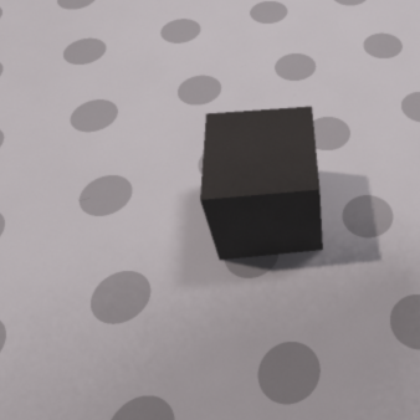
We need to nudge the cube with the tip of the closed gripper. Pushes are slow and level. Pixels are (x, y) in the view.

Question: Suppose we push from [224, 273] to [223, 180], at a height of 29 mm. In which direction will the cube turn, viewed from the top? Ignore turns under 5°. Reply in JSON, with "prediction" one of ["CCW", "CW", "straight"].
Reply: {"prediction": "CW"}
